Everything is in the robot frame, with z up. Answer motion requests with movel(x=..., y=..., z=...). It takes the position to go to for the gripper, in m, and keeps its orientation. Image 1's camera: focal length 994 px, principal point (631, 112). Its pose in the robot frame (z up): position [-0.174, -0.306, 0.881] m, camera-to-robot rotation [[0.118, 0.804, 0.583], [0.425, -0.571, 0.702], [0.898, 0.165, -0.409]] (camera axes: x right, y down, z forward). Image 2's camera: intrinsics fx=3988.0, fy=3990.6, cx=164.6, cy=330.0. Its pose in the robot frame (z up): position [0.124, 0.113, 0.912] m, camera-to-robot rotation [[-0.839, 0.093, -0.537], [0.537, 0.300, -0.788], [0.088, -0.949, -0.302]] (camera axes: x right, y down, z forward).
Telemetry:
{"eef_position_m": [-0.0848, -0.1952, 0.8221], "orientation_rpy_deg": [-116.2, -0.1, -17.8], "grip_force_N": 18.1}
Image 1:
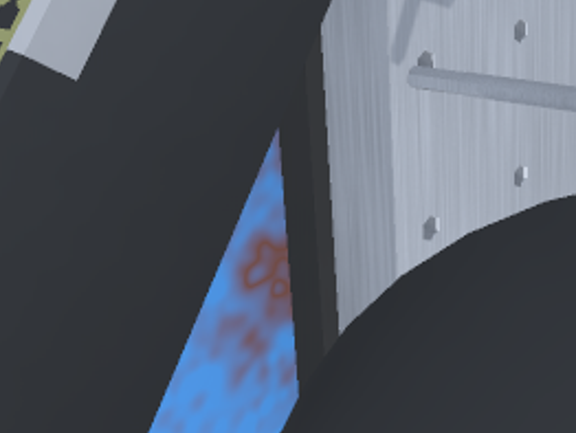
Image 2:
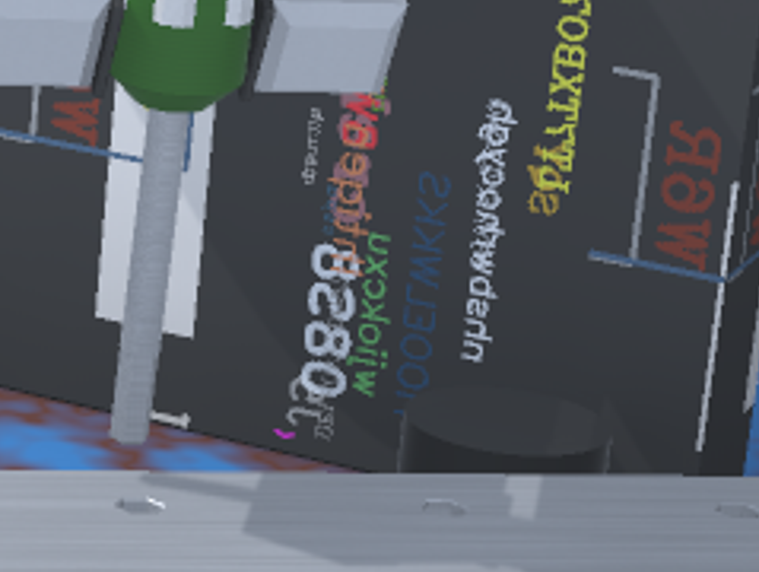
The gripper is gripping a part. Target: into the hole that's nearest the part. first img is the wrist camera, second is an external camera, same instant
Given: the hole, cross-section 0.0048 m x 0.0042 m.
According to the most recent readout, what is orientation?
[-116.2, -0.1, -17.8]

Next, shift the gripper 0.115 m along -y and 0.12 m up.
movel(x=-0.0848, y=-0.3102, z=0.9421)
